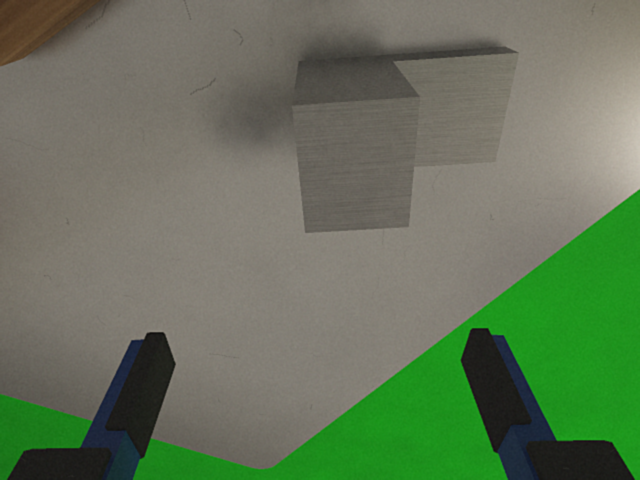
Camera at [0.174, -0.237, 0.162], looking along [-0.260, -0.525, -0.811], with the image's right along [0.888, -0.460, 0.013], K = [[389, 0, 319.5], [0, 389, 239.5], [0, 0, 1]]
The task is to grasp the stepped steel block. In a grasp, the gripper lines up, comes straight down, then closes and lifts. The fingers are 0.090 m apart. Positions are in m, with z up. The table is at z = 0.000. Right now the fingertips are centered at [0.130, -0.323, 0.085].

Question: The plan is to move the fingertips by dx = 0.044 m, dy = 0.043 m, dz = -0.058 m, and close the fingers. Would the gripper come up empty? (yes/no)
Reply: no

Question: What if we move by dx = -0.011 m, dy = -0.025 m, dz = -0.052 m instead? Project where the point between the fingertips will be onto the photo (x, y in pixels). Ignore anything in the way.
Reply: [322, 293]

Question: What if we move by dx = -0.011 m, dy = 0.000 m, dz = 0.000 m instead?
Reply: [288, 356]

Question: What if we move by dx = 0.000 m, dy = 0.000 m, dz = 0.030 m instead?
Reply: [319, 445]

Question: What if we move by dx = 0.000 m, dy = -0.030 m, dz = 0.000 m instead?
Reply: [358, 396]
